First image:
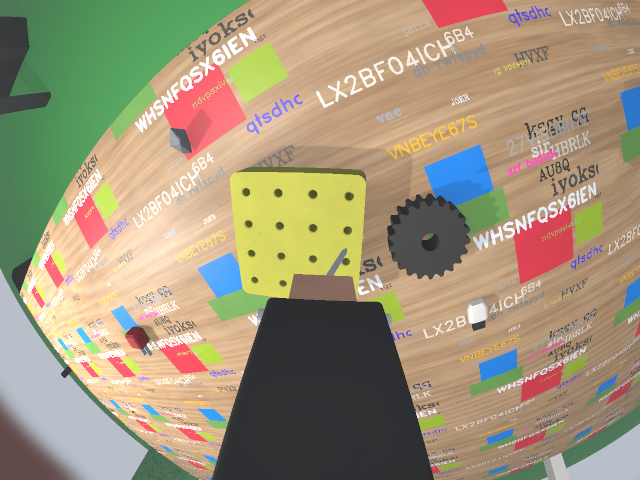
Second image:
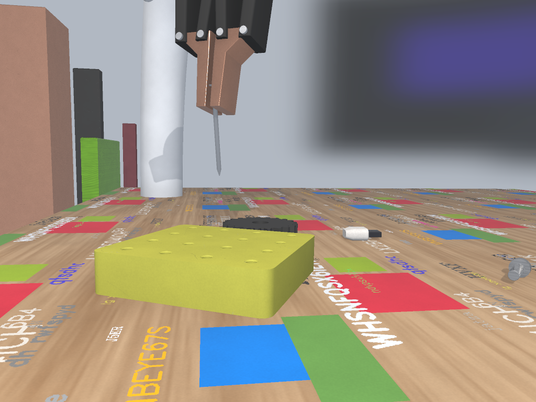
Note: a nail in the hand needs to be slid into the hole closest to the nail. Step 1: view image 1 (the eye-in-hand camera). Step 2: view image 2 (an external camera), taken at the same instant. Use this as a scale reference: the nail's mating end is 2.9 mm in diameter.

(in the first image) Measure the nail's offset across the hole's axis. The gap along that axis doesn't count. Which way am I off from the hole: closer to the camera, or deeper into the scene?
Closer to the camera.

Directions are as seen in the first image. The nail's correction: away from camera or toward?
Away from the camera.

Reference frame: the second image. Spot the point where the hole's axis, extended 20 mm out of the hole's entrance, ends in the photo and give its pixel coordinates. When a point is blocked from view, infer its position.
(224, 199)

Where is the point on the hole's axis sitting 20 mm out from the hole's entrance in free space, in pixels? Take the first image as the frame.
(345, 243)

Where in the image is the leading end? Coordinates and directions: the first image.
(346, 248)

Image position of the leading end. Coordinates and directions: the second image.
(219, 175)

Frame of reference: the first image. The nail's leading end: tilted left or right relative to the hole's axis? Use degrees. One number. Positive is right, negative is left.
+10.2

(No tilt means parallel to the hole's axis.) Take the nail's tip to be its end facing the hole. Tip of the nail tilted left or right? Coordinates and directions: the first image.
Right

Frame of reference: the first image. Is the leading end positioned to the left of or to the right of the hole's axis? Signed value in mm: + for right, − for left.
+1.0

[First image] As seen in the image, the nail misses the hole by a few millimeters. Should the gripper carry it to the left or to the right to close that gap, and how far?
To the left, 1.0 mm

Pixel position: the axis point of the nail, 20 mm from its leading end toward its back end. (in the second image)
(217, 145)

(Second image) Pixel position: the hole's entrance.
(223, 230)

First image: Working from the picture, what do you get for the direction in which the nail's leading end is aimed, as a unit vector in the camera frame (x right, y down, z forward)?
[0.34, -0.39, 0.86]

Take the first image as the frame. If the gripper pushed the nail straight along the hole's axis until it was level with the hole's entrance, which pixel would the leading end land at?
(350, 225)

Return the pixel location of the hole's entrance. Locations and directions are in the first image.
(348, 230)

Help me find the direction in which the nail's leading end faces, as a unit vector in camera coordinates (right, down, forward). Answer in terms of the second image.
[0.03, 0.96, 0.28]

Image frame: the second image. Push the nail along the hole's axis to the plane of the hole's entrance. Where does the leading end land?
(219, 229)
